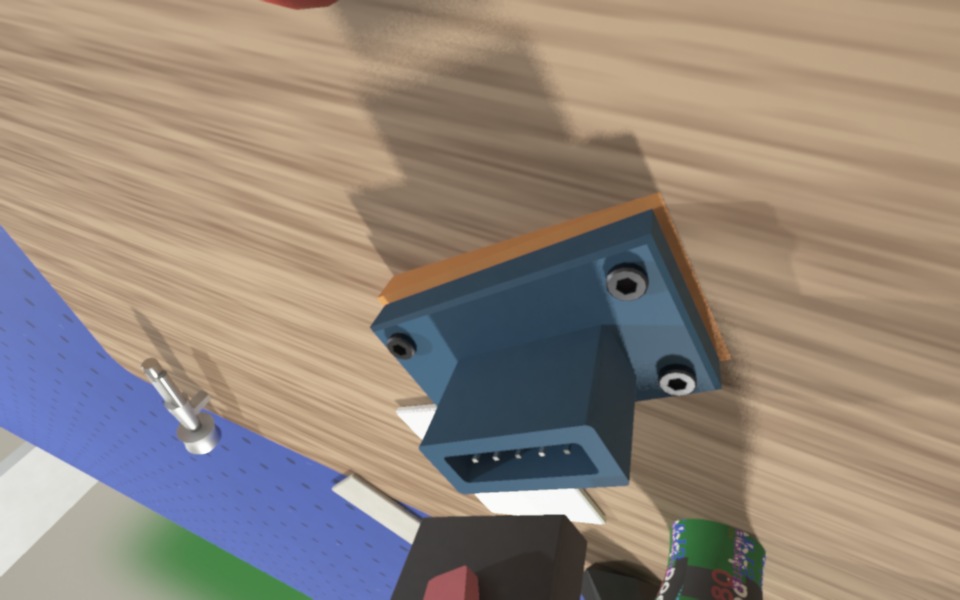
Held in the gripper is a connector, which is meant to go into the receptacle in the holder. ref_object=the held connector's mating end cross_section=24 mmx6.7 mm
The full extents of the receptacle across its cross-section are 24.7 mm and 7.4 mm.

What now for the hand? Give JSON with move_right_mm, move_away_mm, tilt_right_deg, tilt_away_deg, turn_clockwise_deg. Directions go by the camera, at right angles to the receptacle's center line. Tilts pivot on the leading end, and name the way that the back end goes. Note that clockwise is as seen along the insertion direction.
{"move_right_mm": 0.0, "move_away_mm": 0.0, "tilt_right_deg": 0, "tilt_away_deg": 0, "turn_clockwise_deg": 0}
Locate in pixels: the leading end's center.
[499, 527]
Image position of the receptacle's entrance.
[515, 465]
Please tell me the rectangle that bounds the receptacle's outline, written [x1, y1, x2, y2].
[441, 442, 601, 483]
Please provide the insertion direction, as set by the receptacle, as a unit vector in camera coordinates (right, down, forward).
[0.29, -0.62, 0.73]
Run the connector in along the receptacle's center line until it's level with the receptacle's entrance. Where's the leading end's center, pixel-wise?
[515, 465]
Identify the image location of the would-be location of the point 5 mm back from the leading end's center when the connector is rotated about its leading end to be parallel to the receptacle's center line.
[489, 564]
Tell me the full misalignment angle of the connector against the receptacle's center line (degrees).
0°
